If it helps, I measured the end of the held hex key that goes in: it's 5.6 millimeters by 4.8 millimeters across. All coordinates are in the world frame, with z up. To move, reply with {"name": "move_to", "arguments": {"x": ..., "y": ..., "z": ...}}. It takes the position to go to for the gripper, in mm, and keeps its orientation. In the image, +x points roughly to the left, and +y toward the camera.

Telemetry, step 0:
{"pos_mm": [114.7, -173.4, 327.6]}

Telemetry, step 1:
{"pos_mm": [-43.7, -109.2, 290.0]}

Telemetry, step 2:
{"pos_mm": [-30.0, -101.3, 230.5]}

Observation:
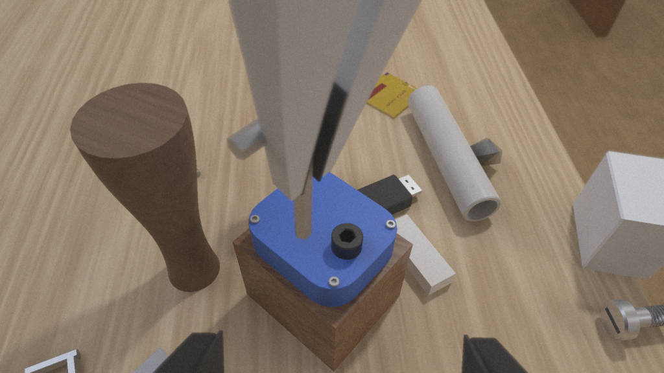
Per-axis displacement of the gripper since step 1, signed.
[13.7, 7.9, -59.5]
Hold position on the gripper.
{"name": "move_to", "arguments": {"x": -30.0, "y": -101.3, "z": 230.5}}
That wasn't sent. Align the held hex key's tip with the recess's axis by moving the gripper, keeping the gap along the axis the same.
{"name": "move_to", "arguments": {"x": -46.5, "y": -117.3, "z": 230.5}}
